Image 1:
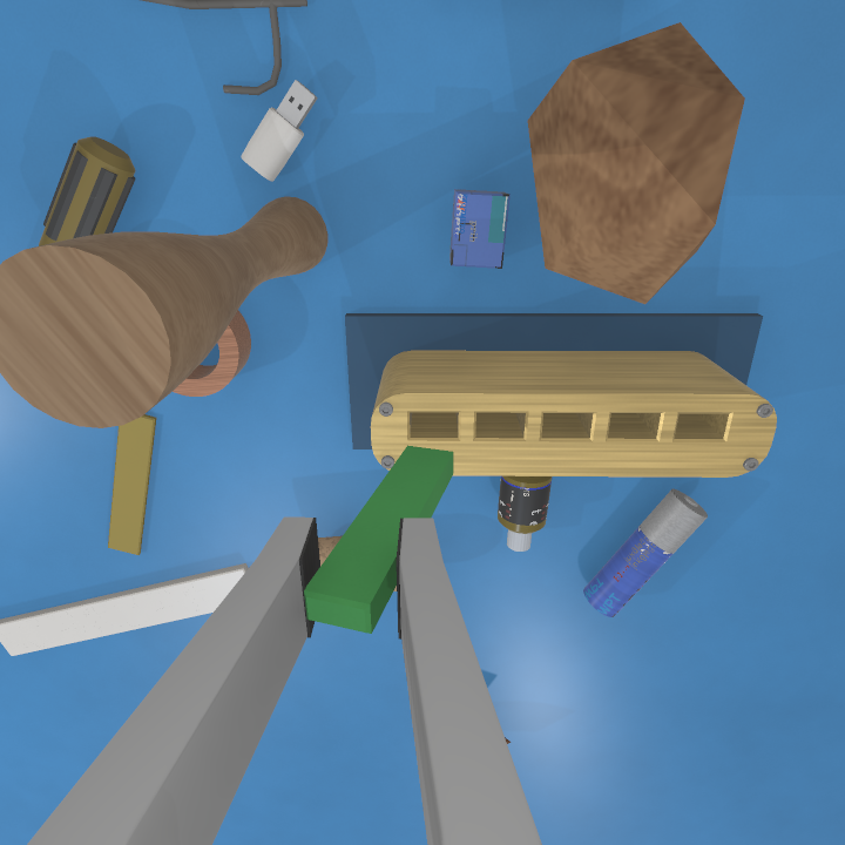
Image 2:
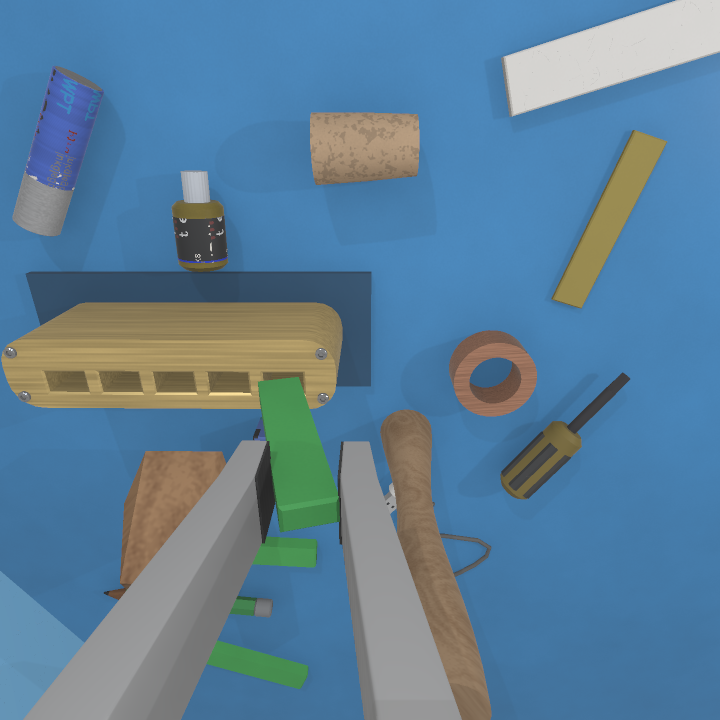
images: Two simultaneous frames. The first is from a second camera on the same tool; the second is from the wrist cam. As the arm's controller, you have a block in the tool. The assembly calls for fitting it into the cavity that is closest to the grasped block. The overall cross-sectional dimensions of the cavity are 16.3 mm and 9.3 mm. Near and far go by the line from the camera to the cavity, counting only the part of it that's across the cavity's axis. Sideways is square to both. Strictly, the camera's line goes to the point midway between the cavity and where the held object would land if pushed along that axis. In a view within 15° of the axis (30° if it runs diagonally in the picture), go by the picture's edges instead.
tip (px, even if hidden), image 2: (278, 387)

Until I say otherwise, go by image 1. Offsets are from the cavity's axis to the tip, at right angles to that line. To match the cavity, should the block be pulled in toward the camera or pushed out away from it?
Pulled in
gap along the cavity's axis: 14 mm
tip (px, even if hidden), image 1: (431, 458)
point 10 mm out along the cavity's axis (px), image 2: (279, 395)
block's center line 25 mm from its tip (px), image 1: (406, 499)
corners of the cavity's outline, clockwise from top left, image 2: (262, 373), (302, 373), (304, 394), (264, 393)
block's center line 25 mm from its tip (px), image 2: (286, 420)
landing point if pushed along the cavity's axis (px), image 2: (284, 372)
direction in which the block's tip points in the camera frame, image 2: [-0.25, -0.39, 0.89]
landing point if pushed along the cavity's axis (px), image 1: (431, 440)

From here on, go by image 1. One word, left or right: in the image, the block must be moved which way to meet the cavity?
right

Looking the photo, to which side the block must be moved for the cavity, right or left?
Right
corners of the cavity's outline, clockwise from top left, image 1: (409, 413), (458, 413), (458, 438), (409, 438)
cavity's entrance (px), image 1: (434, 426)
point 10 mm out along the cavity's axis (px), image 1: (434, 439)

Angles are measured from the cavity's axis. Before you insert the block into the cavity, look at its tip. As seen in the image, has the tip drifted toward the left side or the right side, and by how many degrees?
The right side, 16 degrees

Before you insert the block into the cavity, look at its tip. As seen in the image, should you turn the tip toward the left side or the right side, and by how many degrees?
The left side, 16 degrees
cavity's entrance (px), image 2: (283, 383)

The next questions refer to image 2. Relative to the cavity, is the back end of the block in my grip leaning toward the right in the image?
Yes
